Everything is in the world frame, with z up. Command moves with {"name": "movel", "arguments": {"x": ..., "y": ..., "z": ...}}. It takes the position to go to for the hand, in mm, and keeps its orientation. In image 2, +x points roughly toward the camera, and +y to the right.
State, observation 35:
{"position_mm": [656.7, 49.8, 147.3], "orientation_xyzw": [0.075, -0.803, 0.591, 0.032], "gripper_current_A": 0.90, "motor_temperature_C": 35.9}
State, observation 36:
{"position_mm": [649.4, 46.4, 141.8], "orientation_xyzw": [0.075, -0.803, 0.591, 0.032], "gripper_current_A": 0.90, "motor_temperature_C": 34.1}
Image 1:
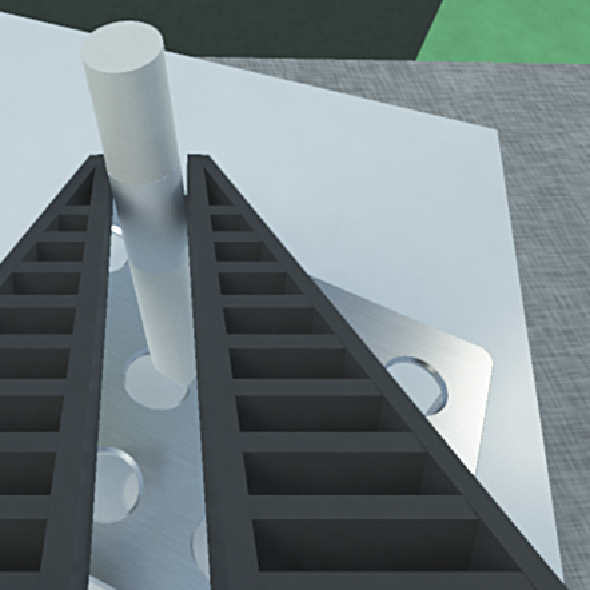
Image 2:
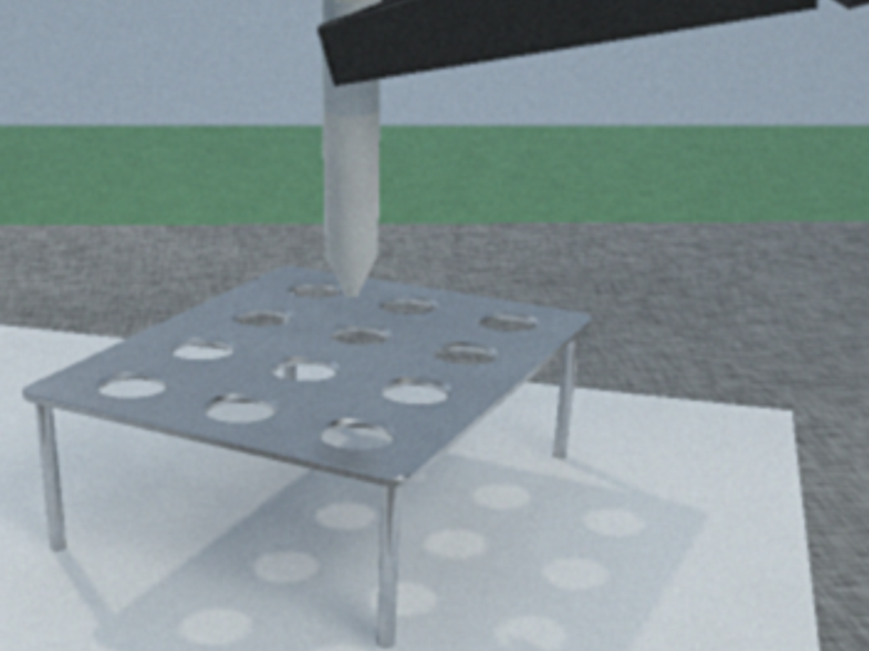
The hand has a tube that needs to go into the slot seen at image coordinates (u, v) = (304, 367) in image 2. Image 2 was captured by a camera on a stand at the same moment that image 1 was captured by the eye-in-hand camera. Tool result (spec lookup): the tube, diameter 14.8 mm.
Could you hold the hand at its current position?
{"name": "movel", "arguments": {"x": 649.4, "y": 46.4, "z": 141.8}}

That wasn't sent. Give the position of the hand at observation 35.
[656.7, 49.8, 147.3]

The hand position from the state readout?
[649.4, 46.4, 141.8]
